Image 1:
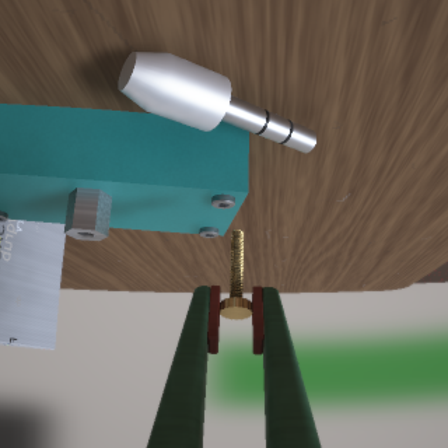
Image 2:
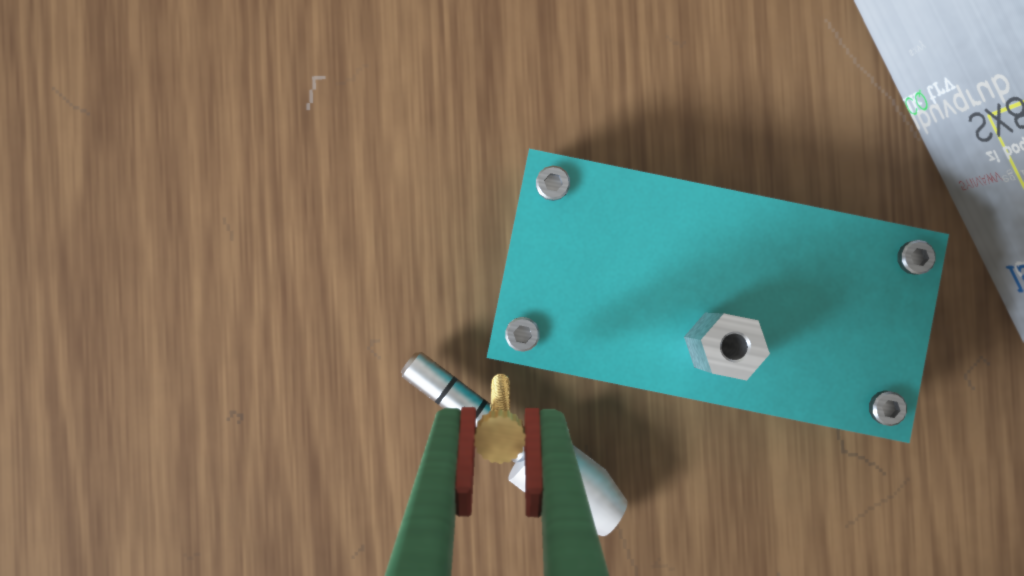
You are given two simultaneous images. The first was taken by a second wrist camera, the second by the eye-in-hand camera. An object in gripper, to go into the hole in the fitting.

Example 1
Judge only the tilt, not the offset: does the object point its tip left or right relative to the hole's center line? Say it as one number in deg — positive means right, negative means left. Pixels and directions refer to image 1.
+3
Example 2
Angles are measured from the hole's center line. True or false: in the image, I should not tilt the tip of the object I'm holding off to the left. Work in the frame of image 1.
False
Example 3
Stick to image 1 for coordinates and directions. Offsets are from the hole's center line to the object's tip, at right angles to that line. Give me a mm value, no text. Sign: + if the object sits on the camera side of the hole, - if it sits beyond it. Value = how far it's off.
13.1
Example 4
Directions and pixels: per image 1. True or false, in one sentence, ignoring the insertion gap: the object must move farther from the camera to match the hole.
True, it must move farther from the camera.
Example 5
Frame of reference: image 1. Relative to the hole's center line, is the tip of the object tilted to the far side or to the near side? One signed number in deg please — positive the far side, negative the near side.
+16
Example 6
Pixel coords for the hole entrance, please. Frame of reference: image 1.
[85, 235]
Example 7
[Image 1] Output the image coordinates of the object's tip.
[237, 232]
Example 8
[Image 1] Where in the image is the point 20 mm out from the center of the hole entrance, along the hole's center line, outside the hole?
[78, 312]
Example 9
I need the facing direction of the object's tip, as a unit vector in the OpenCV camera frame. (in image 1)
[0.01, -0.81, 0.59]
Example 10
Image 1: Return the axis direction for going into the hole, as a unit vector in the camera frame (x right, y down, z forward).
[0.01, -0.94, 0.34]
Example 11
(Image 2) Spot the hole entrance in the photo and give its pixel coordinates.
[735, 346]
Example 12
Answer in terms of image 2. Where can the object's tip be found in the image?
[500, 381]
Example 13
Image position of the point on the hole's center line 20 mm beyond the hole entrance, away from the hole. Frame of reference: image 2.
[782, 355]
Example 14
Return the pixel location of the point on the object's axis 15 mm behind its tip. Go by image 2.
[500, 422]
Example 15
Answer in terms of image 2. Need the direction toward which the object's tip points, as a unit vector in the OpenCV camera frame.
[-0.01, -0.26, 0.97]
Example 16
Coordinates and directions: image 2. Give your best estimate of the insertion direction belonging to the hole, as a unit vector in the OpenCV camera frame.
[-0.01, 0.02, 1.00]
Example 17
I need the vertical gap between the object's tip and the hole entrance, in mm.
0.5 mm
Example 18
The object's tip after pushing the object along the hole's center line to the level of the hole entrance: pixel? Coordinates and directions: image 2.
[500, 381]
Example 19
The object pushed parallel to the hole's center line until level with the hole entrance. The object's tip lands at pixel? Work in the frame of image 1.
[237, 230]
